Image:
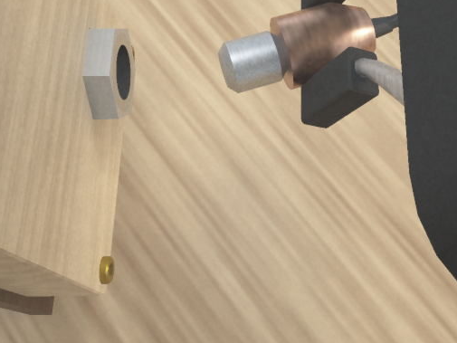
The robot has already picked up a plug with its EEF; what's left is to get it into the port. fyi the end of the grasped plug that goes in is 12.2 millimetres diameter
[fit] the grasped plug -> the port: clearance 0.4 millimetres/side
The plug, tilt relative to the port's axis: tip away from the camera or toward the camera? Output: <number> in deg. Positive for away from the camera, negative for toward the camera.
-11
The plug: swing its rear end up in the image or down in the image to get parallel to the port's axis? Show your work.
Tip at [223, 69]
30 mm back along its center line: [345, 36]
If it were straight, that would be at [354, 68]
The difference has a component of 32.5 px up in the image
At about 4.31 px/mm, that's 32.5 / 4.31 = 7.5 mm
Its rear end leans asin(7.5 / 30) = 14° that way, so its tip points down in the image
Answer: down
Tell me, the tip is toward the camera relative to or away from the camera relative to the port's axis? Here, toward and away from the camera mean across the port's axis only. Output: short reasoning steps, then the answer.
Tip at [223, 69], port at [123, 72]
Gap along the axis ≈ 23.4 mm
Pushed straight in, it lands at [121, 71]
Its miss has a component of 2.5 px toward the camera
Scale that way ≈ 1.15 px/mm
Offset = 2.5 / 1.15 = 2.2 mm
Answer: toward
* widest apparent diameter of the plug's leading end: 37 px
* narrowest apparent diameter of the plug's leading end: 3 px
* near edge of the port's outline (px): [115, 72]
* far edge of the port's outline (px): [130, 72]
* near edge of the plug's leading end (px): [224, 69]
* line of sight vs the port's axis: 75°
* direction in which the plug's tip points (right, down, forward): [-0.95, 0.27, -0.17]
